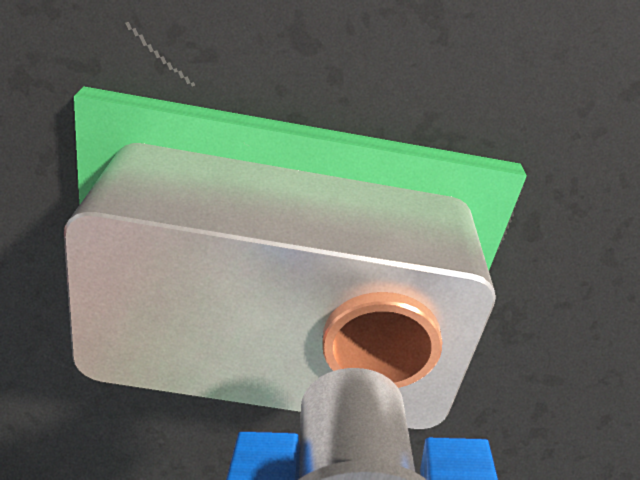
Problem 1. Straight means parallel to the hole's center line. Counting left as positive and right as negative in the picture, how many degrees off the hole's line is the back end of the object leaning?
-3°
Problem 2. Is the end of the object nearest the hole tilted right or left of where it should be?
left
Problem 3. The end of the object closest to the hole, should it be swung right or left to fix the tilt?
It should be swung right.
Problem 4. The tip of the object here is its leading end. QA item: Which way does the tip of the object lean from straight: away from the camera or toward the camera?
The tip leans 4° away from the camera.
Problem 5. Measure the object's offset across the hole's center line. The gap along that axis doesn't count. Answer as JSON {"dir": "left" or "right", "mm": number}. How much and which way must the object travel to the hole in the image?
{"dir": "right", "mm": 5.9}
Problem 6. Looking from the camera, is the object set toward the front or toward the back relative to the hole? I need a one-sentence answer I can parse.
It is set toward the back.
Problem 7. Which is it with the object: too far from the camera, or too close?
Too far from the camera, 1.1 mm.
